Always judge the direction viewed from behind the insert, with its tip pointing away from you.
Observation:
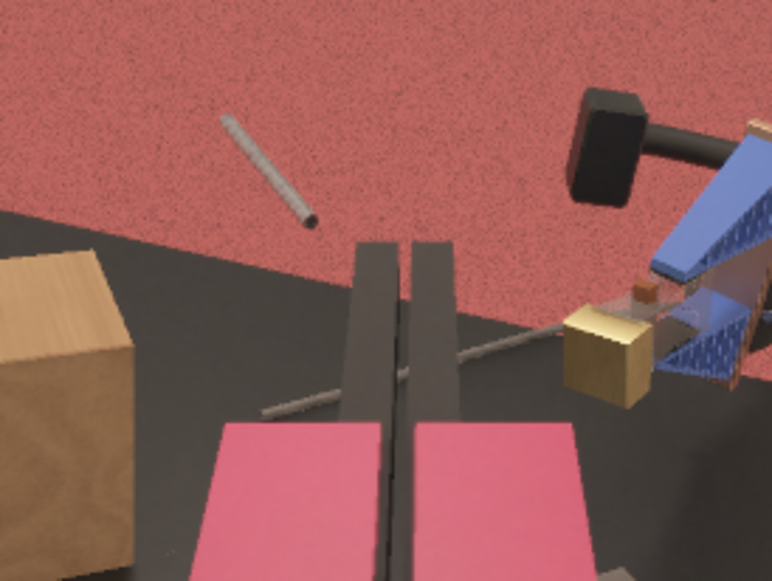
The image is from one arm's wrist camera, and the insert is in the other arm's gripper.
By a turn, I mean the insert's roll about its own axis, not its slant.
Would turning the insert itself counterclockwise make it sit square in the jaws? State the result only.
Yes
